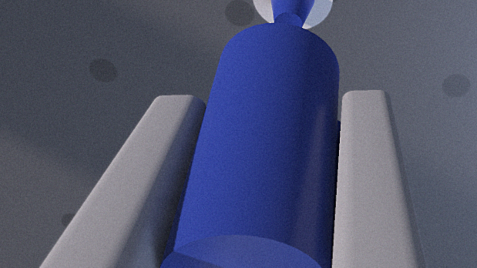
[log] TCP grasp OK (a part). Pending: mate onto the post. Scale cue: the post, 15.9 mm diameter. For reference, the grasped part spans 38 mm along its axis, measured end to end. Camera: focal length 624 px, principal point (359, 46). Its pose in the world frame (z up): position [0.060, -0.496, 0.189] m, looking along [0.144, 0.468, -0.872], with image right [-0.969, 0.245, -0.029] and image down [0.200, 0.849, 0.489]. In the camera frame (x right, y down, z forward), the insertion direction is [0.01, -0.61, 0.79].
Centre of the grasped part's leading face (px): (280, 70)
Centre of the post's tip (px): (288, 24)
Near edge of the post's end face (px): (290, 12)
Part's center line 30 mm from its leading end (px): (254, 225)
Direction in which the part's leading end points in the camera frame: [0.00, -0.61, 0.79]
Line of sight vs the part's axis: 40 degrees
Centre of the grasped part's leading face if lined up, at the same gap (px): (283, 53)
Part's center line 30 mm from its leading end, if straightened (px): (254, 225)
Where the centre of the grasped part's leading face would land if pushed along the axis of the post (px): (285, 40)
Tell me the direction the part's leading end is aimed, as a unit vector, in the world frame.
[-0.01, -0.15, -0.99]
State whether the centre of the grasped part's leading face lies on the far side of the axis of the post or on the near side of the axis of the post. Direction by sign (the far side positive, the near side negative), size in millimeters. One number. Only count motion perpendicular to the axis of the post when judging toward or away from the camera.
3.5
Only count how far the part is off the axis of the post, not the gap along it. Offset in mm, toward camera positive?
-3.5 mm
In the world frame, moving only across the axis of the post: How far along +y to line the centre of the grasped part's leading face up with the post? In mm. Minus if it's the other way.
-3.1
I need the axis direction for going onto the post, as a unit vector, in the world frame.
[-0.01, -0.15, -0.99]
